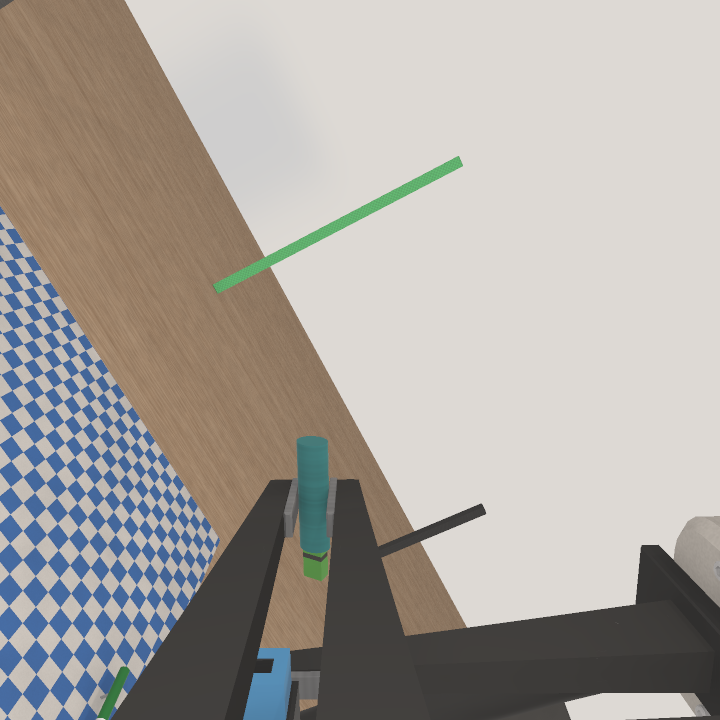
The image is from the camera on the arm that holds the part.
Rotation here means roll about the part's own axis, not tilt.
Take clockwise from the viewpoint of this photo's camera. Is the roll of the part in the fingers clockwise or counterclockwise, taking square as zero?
clockwise

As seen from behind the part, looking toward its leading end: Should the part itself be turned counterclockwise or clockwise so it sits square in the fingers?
counterclockwise

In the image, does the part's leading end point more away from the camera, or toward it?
away

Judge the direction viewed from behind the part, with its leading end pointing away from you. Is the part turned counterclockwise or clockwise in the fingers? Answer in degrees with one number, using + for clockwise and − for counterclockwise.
28

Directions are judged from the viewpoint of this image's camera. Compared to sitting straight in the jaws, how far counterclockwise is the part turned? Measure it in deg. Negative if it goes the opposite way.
-28
